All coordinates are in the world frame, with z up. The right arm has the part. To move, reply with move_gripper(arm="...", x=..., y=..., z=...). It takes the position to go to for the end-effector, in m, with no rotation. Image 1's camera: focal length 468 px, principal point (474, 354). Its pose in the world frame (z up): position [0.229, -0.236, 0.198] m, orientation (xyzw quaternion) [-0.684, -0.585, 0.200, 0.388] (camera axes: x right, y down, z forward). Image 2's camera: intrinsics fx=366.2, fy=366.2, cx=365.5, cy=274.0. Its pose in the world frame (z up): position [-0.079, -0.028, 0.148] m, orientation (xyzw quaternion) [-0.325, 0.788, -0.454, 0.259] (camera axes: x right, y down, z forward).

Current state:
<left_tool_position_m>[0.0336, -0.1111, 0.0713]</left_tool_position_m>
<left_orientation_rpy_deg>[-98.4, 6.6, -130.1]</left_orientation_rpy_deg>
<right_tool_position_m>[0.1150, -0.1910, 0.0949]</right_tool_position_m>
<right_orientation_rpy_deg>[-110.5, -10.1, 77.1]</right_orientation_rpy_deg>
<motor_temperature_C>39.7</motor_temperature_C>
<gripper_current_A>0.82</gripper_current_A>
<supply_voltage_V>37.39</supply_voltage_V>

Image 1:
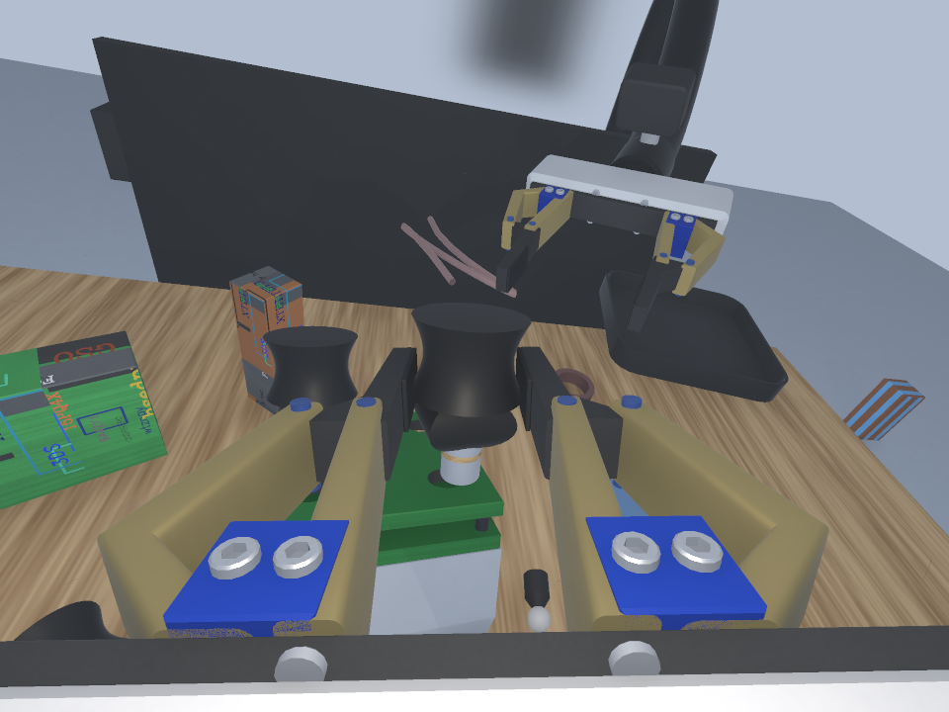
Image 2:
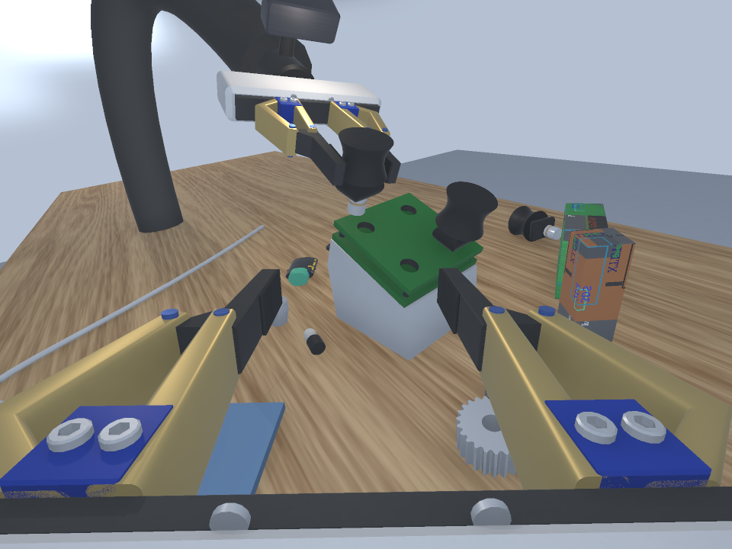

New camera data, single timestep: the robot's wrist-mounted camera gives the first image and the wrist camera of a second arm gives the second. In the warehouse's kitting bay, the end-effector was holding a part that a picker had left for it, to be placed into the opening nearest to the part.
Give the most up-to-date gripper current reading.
0.82 A
